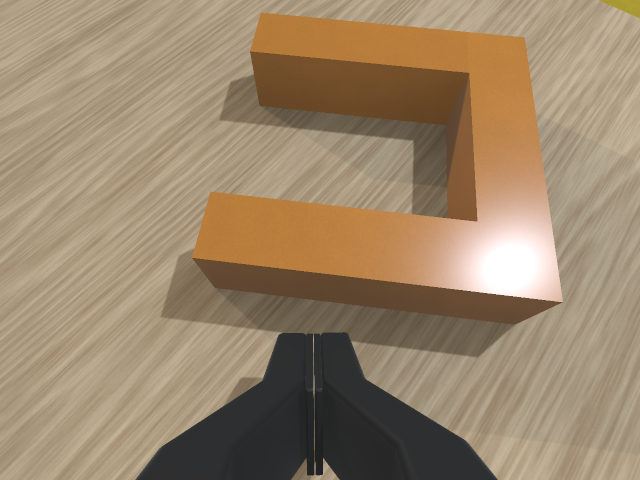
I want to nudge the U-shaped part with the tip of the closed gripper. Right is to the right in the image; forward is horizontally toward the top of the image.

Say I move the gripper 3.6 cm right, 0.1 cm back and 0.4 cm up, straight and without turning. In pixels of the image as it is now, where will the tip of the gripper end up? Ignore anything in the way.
[453, 371]

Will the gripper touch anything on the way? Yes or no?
No

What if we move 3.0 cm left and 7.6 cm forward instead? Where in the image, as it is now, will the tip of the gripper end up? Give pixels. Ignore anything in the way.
[229, 141]

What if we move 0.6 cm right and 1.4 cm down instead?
[335, 375]
